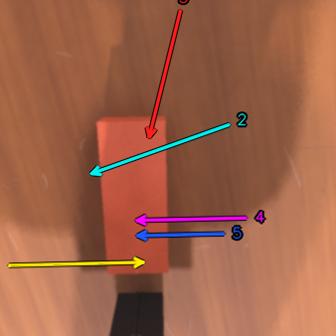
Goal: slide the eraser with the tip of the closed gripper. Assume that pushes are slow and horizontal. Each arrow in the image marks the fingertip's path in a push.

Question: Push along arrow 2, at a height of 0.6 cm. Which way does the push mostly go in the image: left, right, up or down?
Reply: left

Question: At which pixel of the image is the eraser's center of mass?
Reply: (136, 196)

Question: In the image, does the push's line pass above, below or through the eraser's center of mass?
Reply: Above it

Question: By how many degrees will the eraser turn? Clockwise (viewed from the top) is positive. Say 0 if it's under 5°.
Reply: -54
